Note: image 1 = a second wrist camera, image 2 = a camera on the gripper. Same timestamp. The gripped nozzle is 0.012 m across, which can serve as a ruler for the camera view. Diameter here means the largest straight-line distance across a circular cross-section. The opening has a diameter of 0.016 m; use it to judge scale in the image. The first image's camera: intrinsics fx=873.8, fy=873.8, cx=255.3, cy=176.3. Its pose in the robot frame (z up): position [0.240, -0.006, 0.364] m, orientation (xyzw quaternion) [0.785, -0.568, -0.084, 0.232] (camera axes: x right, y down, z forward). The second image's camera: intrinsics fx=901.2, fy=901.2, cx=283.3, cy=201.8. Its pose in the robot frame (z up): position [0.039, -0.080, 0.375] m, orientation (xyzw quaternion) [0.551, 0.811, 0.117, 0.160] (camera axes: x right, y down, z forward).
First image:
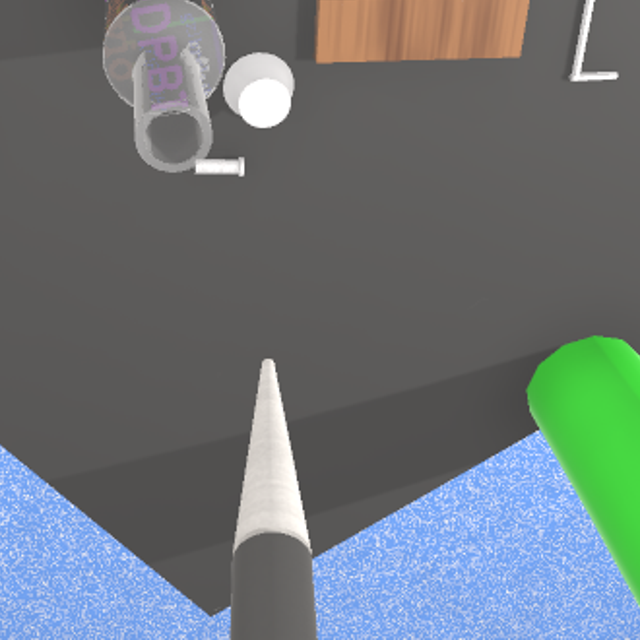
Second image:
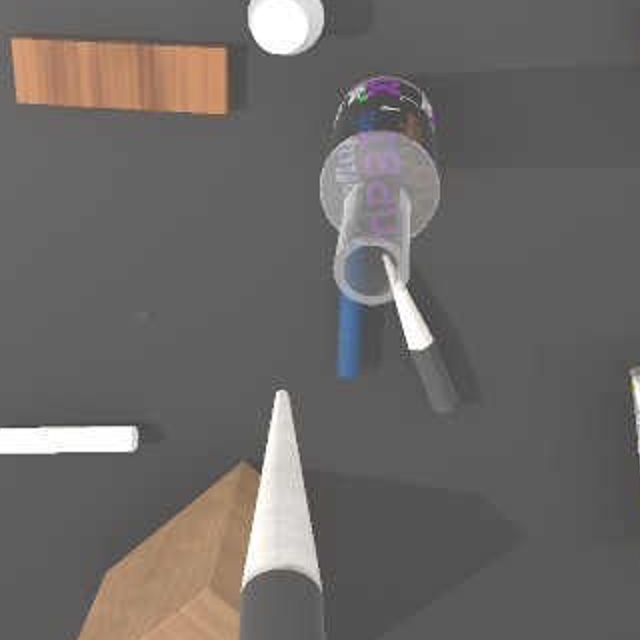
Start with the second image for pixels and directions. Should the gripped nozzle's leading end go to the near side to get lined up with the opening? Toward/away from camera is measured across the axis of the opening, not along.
No
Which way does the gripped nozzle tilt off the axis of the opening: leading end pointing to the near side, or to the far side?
Near side
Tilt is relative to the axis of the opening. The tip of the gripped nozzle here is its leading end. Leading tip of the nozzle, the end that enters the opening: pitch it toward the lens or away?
Away
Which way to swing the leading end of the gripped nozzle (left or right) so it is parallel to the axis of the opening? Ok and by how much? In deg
Right, 8°
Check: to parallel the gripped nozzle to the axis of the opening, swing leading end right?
Yes
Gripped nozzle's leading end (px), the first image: (268, 363)
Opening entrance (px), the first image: (174, 137)
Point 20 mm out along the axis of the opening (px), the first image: (177, 170)
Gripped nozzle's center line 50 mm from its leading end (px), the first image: (272, 570)
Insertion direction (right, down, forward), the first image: [-0.13, -0.46, 0.88]
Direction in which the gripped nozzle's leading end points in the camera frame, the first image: [0.00, -0.42, 0.91]
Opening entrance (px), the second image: (371, 271)
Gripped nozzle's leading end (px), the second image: (282, 395)
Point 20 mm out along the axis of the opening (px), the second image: (367, 304)
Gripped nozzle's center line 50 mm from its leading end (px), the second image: (281, 608)
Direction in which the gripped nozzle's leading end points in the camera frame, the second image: [0.00, -0.42, 0.91]
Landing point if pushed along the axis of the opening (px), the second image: (321, 228)
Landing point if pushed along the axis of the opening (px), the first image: (226, 174)
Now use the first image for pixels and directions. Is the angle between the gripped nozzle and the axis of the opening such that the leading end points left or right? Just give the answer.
Right
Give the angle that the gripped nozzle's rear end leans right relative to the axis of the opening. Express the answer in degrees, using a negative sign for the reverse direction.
-7
